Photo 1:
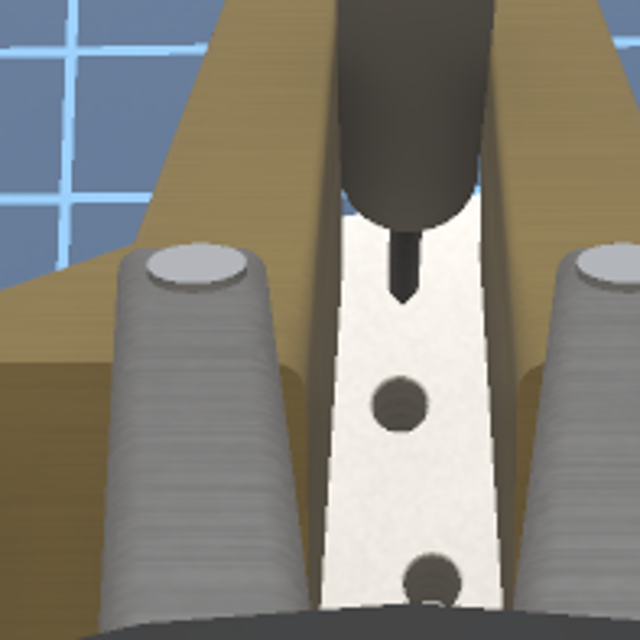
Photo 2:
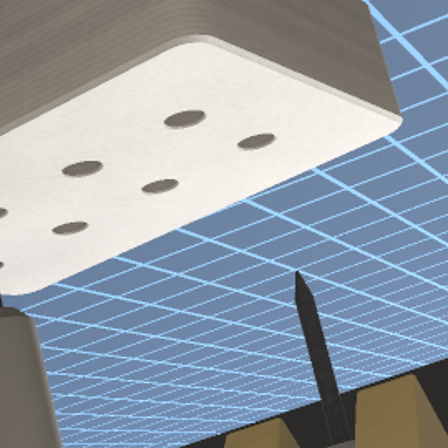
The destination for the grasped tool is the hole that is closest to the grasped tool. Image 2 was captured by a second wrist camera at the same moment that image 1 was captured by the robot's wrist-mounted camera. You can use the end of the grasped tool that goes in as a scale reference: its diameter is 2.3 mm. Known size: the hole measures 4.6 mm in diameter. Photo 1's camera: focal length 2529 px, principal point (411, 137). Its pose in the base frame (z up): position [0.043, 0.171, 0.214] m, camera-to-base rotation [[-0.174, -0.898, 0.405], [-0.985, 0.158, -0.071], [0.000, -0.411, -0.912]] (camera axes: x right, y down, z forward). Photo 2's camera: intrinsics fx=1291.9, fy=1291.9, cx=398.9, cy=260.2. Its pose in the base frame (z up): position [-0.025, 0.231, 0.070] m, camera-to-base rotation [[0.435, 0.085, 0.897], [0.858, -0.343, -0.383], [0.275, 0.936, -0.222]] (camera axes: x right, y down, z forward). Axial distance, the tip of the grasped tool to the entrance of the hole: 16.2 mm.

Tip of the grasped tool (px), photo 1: (402, 303)
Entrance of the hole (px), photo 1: (399, 405)
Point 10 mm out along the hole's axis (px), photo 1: (399, 364)
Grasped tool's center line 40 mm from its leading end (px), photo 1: (413, 53)
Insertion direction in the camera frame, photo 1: [0.00, 0.41, 0.91]
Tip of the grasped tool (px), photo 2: (296, 270)
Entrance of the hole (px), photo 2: (256, 142)
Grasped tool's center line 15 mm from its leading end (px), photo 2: (328, 390)
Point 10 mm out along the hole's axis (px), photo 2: (277, 218)
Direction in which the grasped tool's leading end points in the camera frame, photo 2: [-0.27, -0.95, 0.18]
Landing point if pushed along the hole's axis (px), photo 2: (263, 148)
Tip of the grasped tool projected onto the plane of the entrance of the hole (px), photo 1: (403, 372)
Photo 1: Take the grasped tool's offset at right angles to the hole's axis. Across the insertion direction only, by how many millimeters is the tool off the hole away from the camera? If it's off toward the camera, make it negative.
+3 mm
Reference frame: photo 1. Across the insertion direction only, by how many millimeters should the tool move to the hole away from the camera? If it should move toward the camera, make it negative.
-3 mm
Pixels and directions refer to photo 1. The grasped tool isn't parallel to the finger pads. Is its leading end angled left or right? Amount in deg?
Left, 1 deg
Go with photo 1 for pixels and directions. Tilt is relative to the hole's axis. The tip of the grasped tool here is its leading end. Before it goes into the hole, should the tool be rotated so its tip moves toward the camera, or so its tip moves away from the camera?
It should be rotated so its tip moves away from the camera.
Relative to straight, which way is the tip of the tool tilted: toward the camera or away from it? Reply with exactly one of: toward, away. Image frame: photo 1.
toward
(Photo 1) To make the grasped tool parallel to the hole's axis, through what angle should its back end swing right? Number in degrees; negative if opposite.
-1
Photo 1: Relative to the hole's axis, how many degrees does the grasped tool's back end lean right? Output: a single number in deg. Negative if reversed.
1
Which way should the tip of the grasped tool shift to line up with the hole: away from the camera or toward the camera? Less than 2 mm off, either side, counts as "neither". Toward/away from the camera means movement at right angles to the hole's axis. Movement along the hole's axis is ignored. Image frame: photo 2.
Toward
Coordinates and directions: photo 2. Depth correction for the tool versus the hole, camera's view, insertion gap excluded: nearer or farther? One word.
nearer
